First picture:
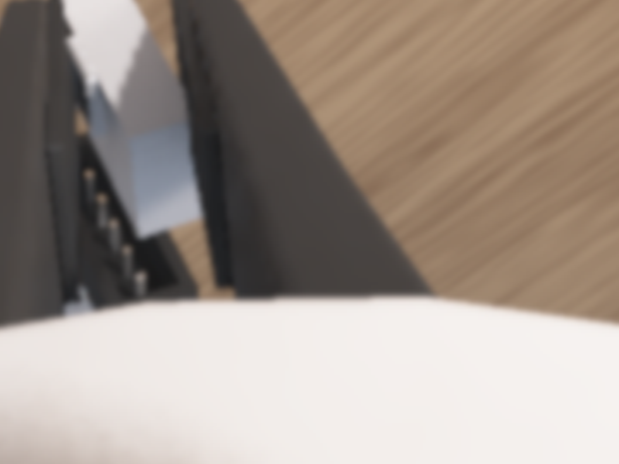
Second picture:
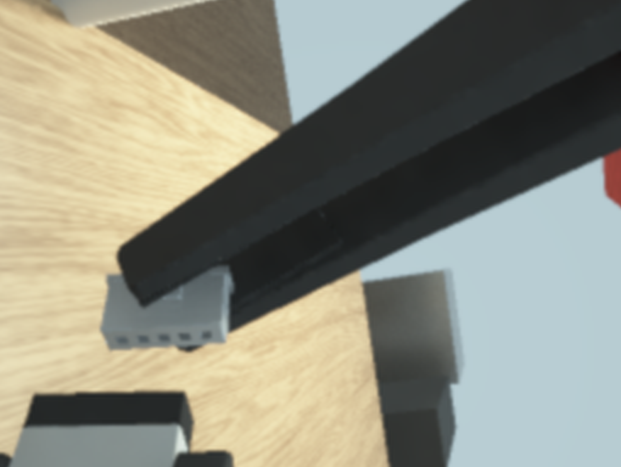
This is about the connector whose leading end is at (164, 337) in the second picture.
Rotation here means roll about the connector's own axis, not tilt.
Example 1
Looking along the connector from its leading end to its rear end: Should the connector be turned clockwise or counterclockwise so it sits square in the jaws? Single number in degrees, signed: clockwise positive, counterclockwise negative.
-15

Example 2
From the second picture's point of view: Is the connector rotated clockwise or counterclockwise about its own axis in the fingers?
clockwise
